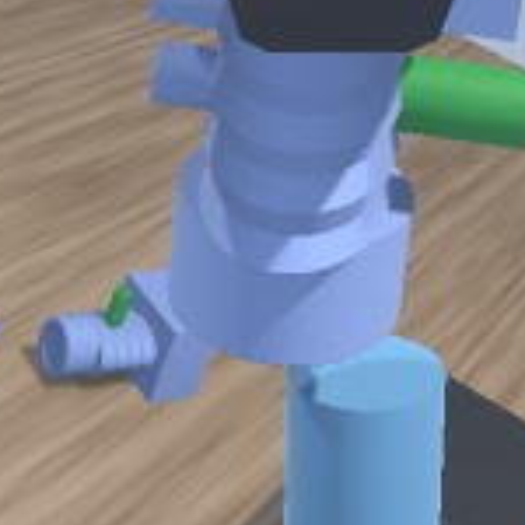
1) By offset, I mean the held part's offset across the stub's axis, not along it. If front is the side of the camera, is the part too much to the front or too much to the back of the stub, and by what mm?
Too much to the front, 4 mm.

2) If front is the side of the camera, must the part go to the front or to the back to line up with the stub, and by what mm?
To the back, 4 mm.

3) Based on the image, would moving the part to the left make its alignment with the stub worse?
Yes

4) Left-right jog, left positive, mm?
-6 mm

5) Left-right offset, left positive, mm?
6 mm

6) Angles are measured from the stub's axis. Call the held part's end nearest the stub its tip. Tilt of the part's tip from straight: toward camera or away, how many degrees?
Away, 6°

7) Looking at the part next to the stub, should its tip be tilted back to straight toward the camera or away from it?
Its tip should be tilted back toward the camera.

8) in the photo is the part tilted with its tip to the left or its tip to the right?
left

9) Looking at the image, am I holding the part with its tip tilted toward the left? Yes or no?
Yes

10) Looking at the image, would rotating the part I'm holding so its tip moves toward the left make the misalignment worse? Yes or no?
Yes
